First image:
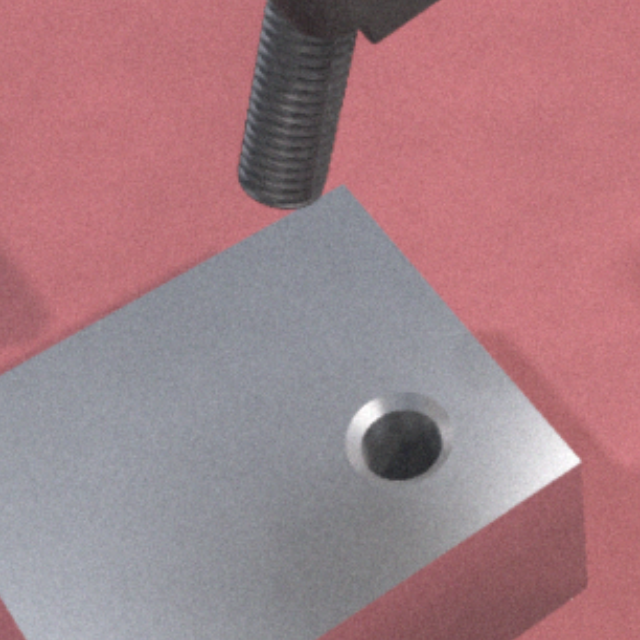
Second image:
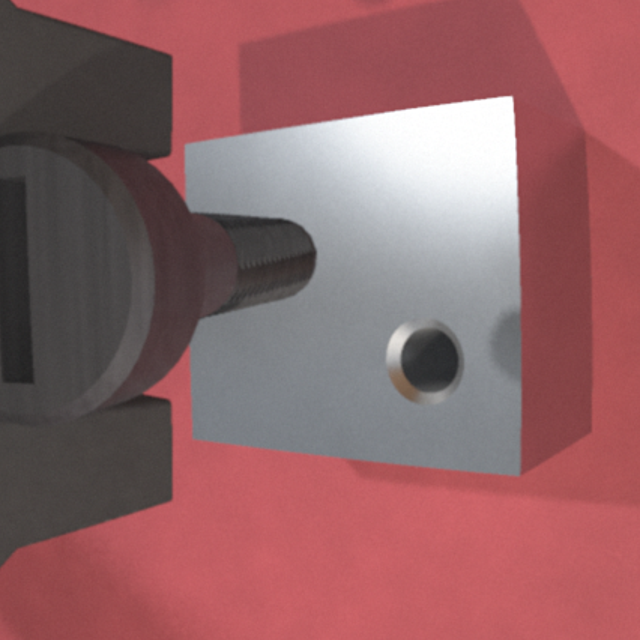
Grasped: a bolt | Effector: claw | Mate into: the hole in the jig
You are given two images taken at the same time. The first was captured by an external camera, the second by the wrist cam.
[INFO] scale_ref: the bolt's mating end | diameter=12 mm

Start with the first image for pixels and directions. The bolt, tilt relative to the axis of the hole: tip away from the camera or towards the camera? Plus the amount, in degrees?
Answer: towards, 5 deg
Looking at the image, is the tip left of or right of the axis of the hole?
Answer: left
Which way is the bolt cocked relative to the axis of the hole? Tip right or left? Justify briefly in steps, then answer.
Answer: Tip at (281, 181)
20 mm back along its center line: (302, 68)
If it were straight, that would be at (252, 82)
The difference has a component of 51.6 px right
At about 8.06 px/mm, that's 51.6 / 8.06 = 6.4 mm
Its rear end leans asin(6.4 / 20) = 19° that way, so its tip points left
Final answer: left
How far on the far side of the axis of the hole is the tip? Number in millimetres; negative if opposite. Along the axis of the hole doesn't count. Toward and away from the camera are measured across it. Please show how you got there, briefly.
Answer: The first image: tip at (281, 181), hole at (400, 438)
The second image: tip at (278, 258), hole at (424, 361)
Let g be the gap along the axis, d the offset away from the first image's camera, and s the offset to the right in the first image
s ≈ -7.1 mm
In the first image it looks 37.6 mm out along the axis: 0.51 g + 0.86 d + 0.02 s = 37.6
In the second image it looks 17.3 mm out along the axis: 0.47 g - 0.48 d - 0.74 s = 17.3
Solving: g = 43.9 mm, d = 17.9 mm
Final answer: +17.9
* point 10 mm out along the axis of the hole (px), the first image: (392, 404)
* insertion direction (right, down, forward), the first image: [-0.03, 0.56, 0.83]
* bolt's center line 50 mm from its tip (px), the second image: (113, 272)
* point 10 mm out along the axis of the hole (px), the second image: (398, 367)
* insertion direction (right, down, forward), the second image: [0.64, -0.02, 0.77]
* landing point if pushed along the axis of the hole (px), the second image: (419, 258)
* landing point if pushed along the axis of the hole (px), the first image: (330, 355)
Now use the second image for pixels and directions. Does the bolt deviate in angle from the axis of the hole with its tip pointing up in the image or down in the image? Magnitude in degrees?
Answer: up, 4 deg
